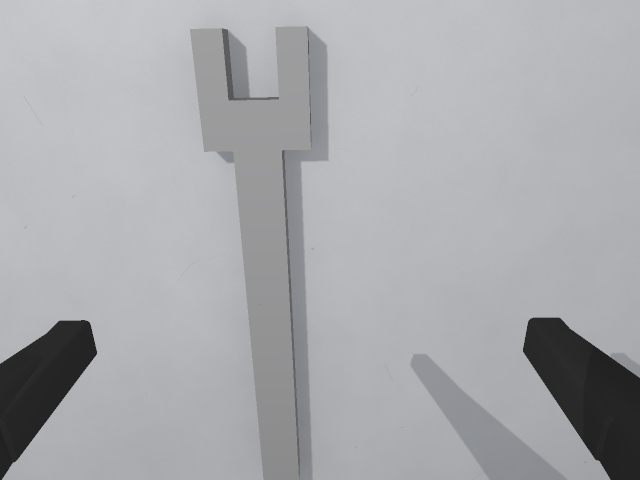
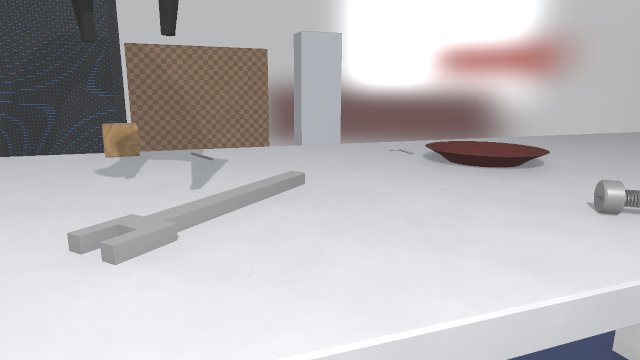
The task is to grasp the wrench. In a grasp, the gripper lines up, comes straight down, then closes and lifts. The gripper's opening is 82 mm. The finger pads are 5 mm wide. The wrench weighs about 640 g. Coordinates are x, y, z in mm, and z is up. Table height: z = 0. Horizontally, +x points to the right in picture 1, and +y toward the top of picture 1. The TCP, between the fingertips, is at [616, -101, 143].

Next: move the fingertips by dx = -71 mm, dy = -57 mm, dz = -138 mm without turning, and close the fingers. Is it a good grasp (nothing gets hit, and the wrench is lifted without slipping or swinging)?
No
